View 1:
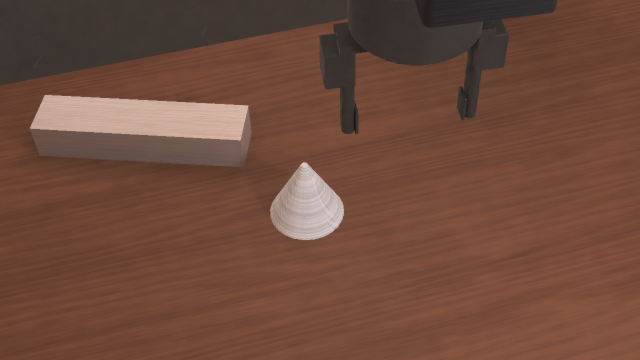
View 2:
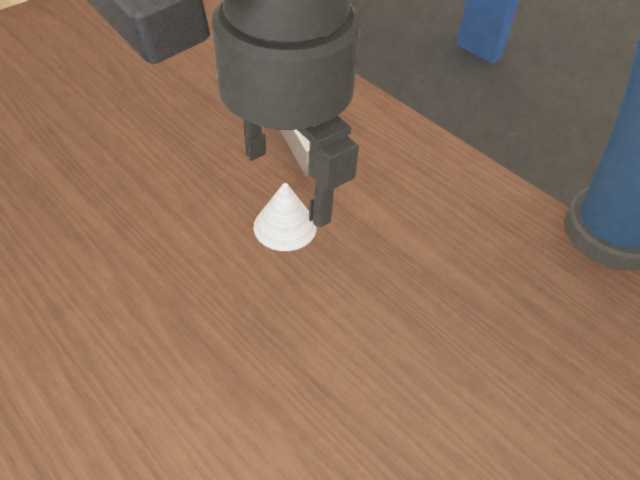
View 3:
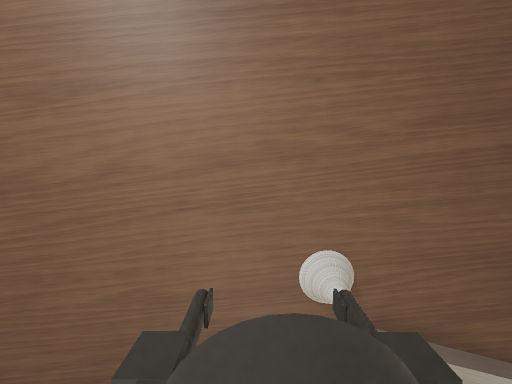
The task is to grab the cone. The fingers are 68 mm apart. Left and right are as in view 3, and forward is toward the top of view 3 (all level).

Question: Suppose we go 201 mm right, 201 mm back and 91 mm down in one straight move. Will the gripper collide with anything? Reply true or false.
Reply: false
